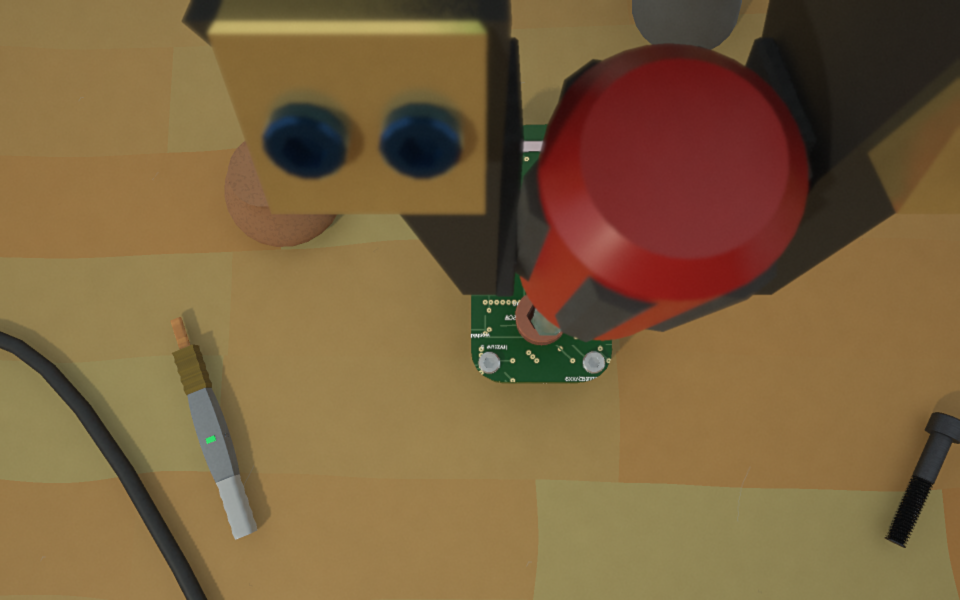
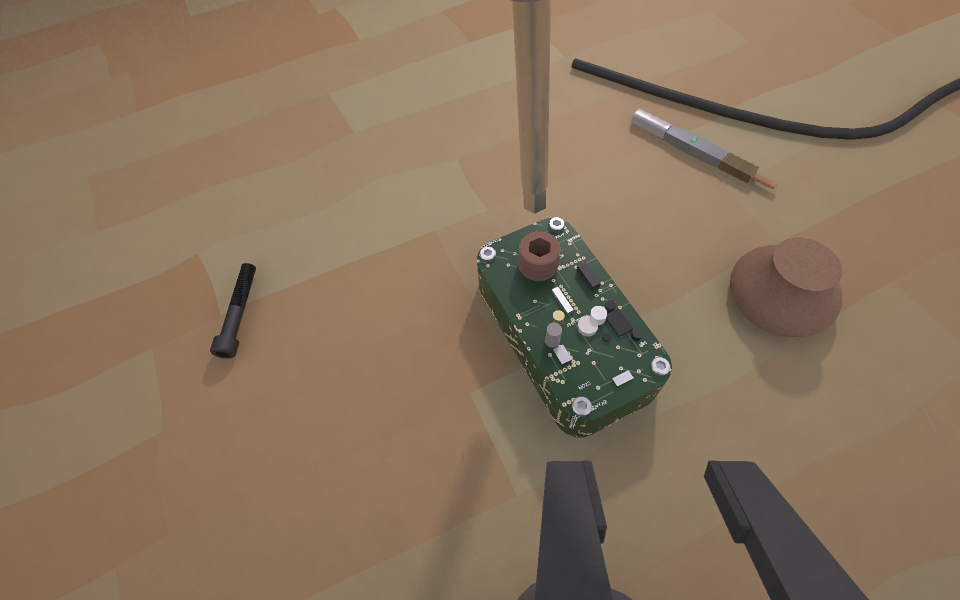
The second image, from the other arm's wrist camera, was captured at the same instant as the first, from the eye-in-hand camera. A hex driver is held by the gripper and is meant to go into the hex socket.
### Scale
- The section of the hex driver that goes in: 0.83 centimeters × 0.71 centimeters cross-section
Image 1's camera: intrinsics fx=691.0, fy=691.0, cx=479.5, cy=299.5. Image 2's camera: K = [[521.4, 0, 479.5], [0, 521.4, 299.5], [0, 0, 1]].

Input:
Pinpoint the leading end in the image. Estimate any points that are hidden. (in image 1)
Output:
(547, 321)
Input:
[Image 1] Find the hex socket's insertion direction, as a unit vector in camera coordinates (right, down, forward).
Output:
[0.07, 0.14, 0.99]
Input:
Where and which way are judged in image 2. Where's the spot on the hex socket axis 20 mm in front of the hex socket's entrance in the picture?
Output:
(543, 210)
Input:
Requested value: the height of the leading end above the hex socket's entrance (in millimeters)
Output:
19.5
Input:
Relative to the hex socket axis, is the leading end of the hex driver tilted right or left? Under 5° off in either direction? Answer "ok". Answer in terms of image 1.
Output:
ok
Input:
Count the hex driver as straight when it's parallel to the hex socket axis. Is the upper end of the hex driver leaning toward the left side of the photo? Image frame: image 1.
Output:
No
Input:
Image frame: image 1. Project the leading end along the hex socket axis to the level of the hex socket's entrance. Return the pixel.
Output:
(545, 329)
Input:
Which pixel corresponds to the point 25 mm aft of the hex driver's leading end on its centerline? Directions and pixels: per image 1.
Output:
(558, 307)
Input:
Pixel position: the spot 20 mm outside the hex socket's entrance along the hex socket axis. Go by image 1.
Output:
(543, 305)
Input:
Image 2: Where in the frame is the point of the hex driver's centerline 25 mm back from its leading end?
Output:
(534, 149)
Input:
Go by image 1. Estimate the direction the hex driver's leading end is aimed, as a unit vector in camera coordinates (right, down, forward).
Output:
[0.00, 0.15, 0.99]
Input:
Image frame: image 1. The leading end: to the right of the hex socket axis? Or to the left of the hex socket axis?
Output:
right
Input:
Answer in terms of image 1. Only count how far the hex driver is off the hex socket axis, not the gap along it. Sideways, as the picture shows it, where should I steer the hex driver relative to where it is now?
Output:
Further left
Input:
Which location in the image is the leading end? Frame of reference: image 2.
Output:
(535, 204)
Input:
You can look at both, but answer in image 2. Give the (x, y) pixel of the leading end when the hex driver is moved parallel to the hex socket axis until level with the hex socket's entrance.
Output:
(532, 240)
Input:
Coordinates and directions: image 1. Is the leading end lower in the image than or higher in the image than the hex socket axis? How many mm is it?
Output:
3.8 mm lower
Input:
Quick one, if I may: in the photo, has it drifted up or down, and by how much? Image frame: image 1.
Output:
Down, 3.8 mm
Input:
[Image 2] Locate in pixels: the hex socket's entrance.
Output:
(539, 247)
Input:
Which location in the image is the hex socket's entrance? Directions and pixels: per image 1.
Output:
(542, 315)
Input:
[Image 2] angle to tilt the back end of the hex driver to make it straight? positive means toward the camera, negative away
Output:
-2.2°
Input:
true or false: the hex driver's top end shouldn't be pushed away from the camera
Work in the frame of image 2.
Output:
false
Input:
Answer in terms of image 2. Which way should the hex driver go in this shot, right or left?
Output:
It should go right.
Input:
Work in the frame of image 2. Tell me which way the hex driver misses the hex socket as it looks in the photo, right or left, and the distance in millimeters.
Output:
Left, 2.8 millimeters
